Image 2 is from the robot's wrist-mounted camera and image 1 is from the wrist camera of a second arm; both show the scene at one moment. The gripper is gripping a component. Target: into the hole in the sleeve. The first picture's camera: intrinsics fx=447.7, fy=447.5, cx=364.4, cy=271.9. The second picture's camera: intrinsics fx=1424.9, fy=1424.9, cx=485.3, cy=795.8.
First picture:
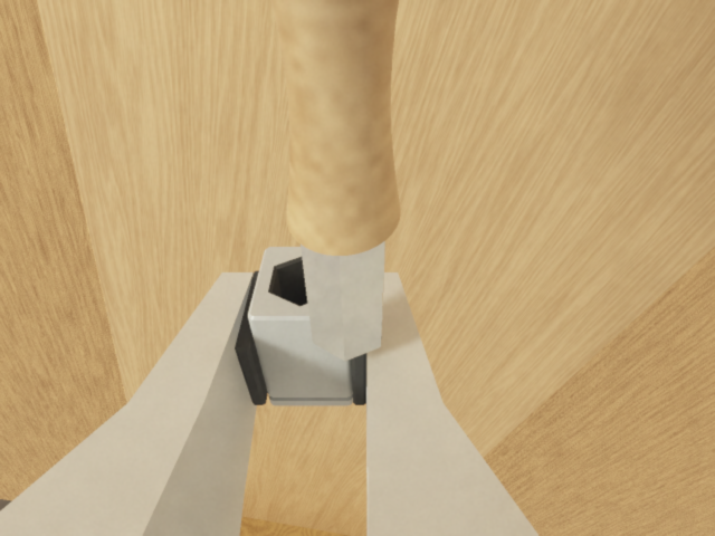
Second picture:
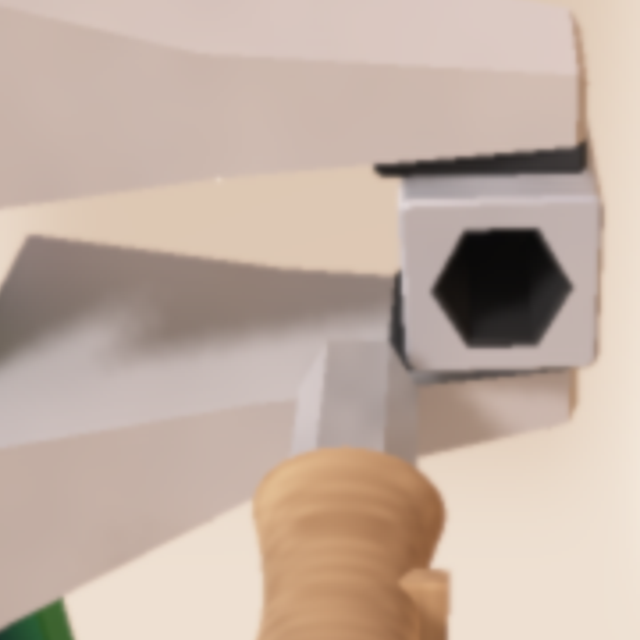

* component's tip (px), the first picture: [348, 331]
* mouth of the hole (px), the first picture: [304, 278]
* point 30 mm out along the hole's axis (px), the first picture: [279, 78]
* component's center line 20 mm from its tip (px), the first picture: [343, 203]
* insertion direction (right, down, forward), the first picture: [0.00, 0.74, 0.67]
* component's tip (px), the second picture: [359, 385]
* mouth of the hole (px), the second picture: [501, 289]
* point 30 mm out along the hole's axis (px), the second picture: [515, 494]
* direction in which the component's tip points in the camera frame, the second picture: [-0.02, -0.71, 0.70]
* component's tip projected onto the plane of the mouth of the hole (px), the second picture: [360, 374]
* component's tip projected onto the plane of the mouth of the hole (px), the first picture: [348, 340]
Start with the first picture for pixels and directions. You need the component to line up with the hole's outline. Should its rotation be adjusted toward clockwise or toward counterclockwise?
It should be adjusted toward counterclockwise.
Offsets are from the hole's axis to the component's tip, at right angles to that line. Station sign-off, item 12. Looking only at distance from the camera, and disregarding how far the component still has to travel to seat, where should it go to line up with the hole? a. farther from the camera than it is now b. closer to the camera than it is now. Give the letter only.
a
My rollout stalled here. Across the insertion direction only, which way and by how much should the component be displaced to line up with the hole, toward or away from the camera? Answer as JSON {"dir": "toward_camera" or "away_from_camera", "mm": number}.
{"dir": "away_from_camera", "mm": 13.0}
